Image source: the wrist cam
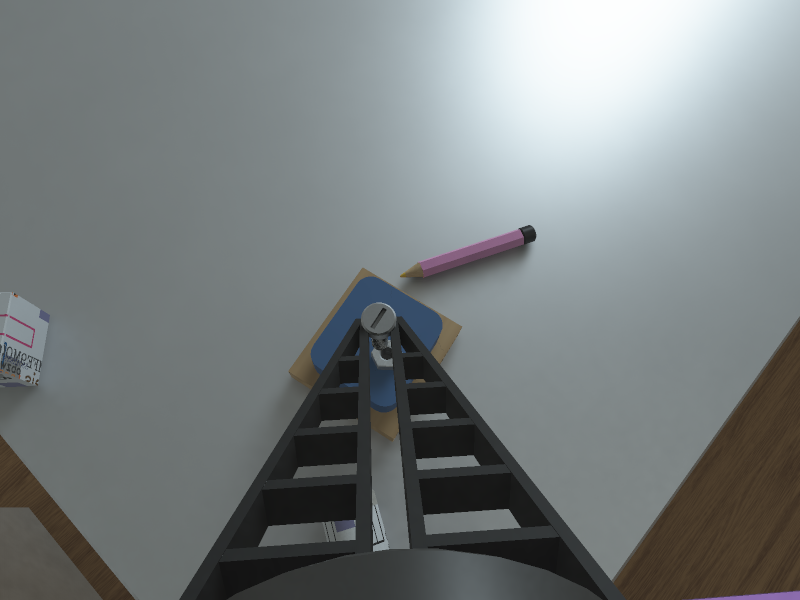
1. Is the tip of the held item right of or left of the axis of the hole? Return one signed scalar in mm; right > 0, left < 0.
-4.5
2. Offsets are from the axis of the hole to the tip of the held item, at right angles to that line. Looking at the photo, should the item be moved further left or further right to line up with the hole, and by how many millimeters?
Further right, 4.5 mm
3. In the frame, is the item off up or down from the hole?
down
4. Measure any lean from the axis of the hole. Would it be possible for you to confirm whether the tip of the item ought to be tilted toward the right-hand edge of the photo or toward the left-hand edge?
It ought to be tilted toward the left-hand edge.
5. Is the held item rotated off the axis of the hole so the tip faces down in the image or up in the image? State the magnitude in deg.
1° down
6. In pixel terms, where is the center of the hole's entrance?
[386, 353]
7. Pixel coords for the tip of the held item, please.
[380, 342]
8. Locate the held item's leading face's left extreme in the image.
[372, 342]
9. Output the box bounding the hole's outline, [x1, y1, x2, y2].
[380, 346, 393, 359]
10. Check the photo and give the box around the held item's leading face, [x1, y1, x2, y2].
[372, 335, 387, 350]
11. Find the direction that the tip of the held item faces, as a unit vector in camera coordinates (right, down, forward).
[-0.02, 0.37, 0.93]
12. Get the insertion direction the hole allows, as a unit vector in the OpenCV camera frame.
[-0.05, 0.35, 0.93]
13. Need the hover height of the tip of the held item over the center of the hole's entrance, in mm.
75.1
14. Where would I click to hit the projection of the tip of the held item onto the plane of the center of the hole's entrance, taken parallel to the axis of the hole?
[377, 386]
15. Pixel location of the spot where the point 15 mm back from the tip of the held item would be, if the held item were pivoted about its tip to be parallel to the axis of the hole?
[380, 330]
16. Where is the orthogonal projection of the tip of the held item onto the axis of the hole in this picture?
[392, 299]
